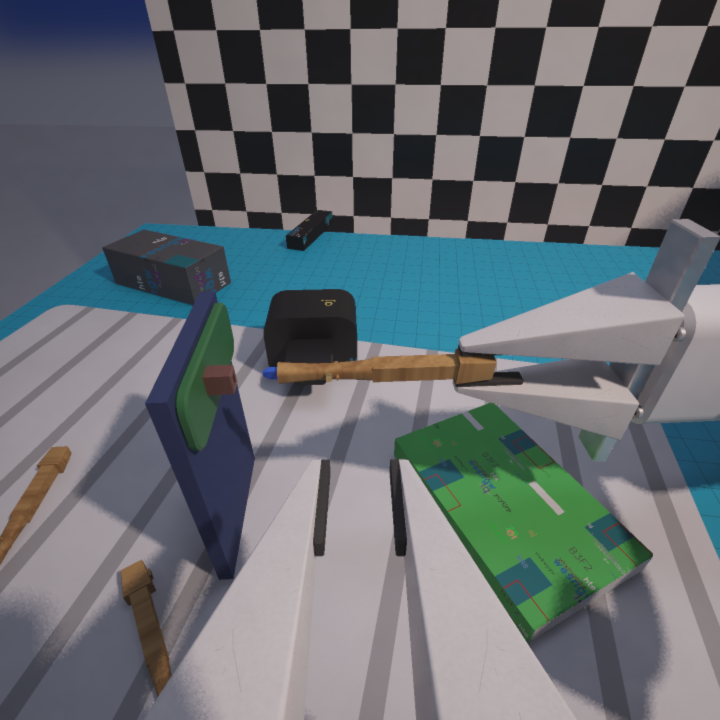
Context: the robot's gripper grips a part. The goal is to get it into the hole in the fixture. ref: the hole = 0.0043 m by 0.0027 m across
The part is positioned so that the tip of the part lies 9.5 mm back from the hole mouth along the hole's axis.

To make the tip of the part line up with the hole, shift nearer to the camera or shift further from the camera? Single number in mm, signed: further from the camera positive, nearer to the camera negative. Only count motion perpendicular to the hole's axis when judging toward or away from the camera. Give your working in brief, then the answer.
Tip at (262, 373), hole at (234, 379)
Gap along the axis ≈ 9.5 mm
Pushed straight in, it lands at (234, 374)
Its miss has a component of 0.7 px further from the camera
Scale that way ≈ 0.74 px/mm
Offset = 0.7 / 0.74 = 0.9 mm
=> -0.9

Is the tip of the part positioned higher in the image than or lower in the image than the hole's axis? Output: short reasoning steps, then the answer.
Tip at (262, 373), hole at (234, 379)
Gap along the axis ≈ 9.5 mm
Pushed straight in, it lands at (234, 374)
Its miss has a component of 4.7 px toward the top of the picture
Scale that way ≈ 2.93 px/mm
Offset = 4.7 / 2.93 = 1.6 mm
=> higher
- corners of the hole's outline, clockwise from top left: (233, 372), (236, 381), (234, 386), (232, 377)
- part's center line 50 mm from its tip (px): (407, 368)
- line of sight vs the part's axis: 80°
